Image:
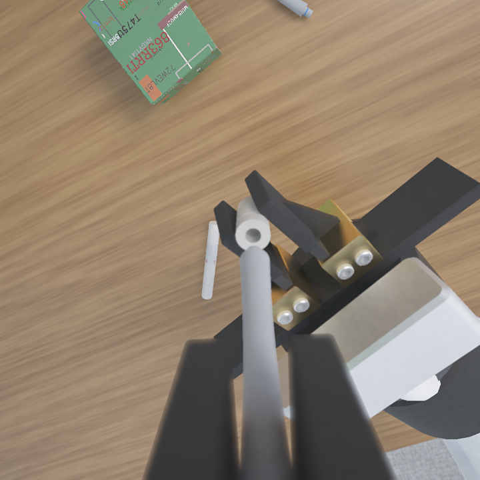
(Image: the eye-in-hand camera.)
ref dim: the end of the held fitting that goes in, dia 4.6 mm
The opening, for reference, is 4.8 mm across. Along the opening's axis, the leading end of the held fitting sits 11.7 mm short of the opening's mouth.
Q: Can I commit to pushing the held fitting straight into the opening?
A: Yes. It's lined up and straight, so guide it straight in.
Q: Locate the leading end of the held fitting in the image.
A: [254, 252]
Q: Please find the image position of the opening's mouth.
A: [253, 235]
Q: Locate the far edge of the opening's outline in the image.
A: [253, 243]
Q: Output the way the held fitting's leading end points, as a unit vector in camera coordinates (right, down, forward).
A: [0.01, -0.41, 0.91]
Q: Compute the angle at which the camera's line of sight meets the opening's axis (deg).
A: 23 deg
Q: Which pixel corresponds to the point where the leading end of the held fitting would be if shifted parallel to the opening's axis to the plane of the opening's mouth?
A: [253, 235]
